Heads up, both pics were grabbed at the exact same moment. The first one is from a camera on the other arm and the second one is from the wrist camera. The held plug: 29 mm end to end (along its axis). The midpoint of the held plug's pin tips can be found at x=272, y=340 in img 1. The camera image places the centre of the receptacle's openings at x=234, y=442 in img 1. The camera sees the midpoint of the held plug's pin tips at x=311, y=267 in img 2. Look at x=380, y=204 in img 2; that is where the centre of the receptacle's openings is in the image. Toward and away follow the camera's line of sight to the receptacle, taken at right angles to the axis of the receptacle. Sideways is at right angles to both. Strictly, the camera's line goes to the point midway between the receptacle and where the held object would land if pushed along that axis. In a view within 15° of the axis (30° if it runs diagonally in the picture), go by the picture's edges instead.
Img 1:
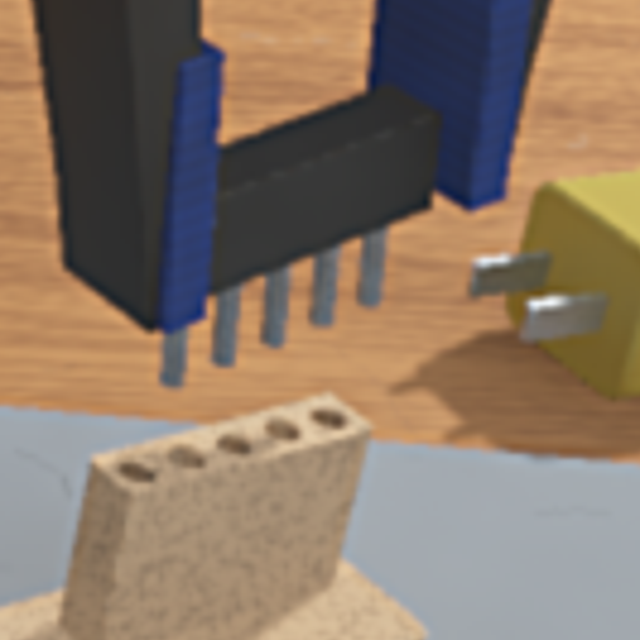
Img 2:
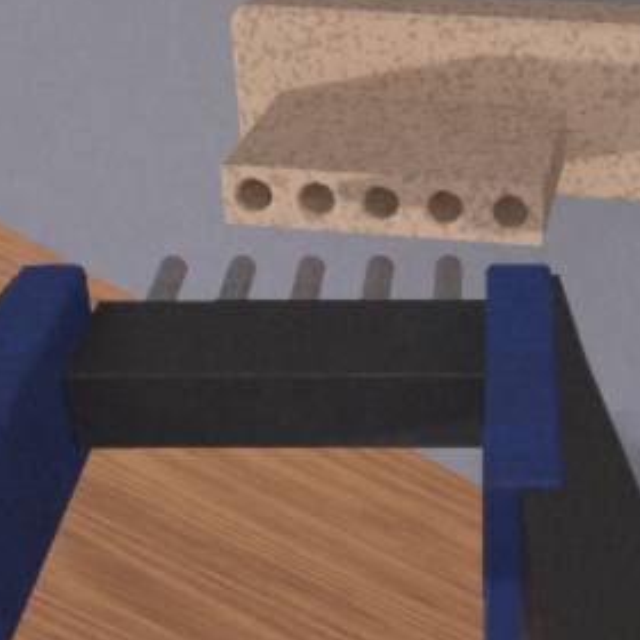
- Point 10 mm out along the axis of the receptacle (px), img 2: x=361, y=242

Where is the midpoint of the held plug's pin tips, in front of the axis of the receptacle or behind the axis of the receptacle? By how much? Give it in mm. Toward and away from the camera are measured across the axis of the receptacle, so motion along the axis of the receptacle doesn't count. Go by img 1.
Behind, 5.7 mm

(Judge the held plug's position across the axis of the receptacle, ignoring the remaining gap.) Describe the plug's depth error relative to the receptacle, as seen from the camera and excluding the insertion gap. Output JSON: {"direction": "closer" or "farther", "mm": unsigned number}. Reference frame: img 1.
{"direction": "farther", "mm": 5.7}

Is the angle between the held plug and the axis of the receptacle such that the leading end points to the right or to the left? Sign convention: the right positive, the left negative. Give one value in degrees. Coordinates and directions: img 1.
6

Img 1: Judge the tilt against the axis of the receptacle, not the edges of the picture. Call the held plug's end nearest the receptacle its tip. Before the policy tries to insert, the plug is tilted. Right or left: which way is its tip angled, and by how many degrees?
Right, 6 degrees
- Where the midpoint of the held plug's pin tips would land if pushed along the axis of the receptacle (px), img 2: x=338, y=219
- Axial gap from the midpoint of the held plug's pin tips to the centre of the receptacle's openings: 12.3 mm

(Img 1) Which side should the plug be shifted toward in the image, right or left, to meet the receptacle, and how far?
Left, 1.7 mm
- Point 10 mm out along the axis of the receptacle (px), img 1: x=250, y=374
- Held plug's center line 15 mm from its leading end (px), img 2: x=295, y=336

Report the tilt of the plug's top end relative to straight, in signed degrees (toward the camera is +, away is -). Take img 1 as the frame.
+6°

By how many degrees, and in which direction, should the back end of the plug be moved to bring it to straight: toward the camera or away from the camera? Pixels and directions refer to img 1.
6°, away from the camera
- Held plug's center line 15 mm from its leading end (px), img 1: x=281, y=240
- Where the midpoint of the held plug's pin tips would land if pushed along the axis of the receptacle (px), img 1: x=253, y=422
